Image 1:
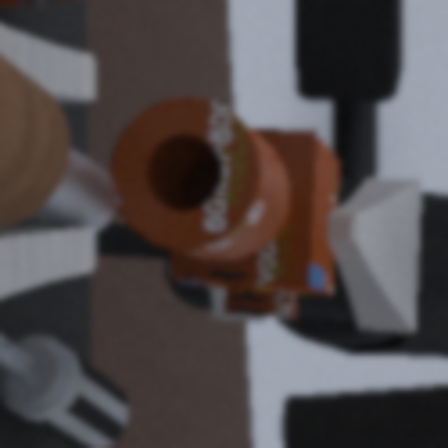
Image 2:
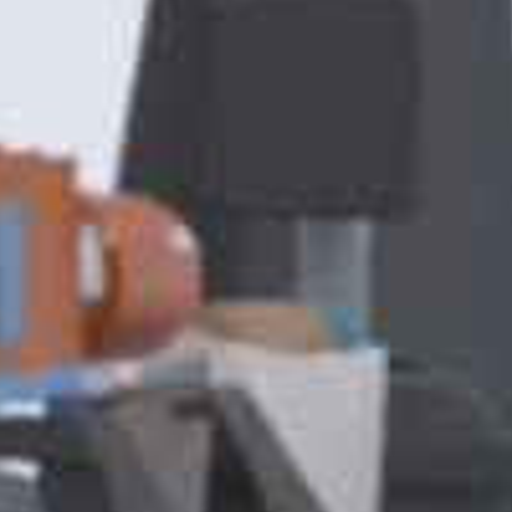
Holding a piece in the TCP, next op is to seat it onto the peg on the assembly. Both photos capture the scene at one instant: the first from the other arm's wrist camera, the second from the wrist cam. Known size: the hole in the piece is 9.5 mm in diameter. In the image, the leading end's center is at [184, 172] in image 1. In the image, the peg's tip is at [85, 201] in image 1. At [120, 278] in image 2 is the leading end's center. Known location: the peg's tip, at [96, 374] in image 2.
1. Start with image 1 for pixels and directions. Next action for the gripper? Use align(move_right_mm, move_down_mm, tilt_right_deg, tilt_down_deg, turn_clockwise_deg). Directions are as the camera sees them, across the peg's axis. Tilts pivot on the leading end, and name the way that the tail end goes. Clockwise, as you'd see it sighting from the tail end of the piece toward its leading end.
align(-11.3, 3.7, 0, 4, 0)
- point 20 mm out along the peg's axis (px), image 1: [127, 225]
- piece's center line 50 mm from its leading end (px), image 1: [250, 209]
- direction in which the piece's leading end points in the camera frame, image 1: [-0.26, -0.12, -0.96]
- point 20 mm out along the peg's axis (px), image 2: [17, 382]
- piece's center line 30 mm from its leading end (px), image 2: [13, 277]
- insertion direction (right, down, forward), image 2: [0.51, 0.00, 0.86]
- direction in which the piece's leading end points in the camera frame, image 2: [0.45, 0.00, 0.89]
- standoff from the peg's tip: 3.5 mm
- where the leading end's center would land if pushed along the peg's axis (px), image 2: [133, 278]
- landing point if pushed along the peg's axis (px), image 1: [177, 167]
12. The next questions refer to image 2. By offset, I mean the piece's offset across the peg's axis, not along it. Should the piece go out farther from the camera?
Yes
